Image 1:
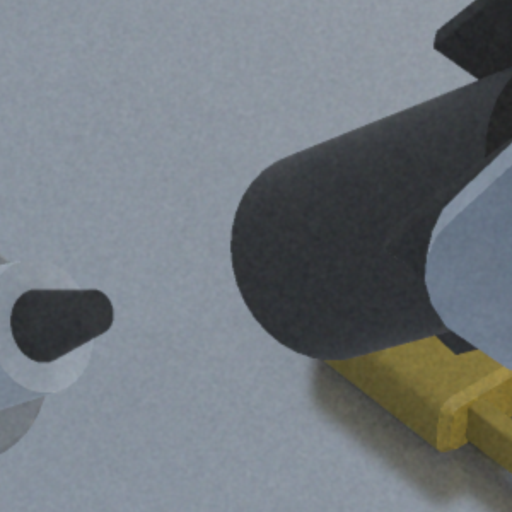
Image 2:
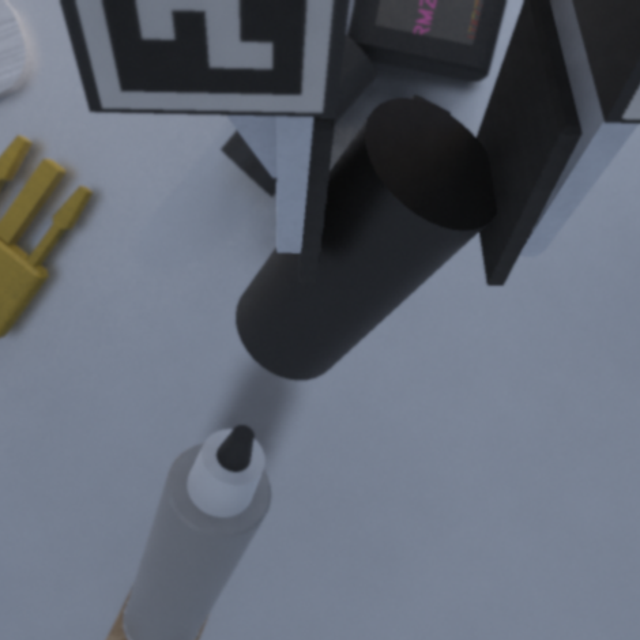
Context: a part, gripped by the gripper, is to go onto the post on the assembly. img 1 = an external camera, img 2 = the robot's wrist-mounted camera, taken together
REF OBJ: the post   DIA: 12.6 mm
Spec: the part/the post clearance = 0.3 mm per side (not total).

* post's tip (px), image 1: (95, 311)
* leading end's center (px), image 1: (323, 255)
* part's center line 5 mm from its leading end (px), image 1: (356, 244)
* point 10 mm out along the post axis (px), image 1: (173, 291)
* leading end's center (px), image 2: (288, 329)
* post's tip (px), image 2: (243, 434)
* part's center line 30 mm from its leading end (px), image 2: (405, 196)
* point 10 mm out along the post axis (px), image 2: (258, 400)
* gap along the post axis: 27 mm
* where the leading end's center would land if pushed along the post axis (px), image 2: (243, 432)
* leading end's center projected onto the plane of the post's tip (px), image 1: (98, 313)
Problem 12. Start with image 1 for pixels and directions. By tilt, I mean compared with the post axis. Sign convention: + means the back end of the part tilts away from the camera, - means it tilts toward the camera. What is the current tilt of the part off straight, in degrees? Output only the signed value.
-13
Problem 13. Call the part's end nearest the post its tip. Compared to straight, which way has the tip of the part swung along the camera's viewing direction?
Away from the camera
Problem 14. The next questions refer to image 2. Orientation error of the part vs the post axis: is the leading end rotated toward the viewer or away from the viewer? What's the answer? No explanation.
away
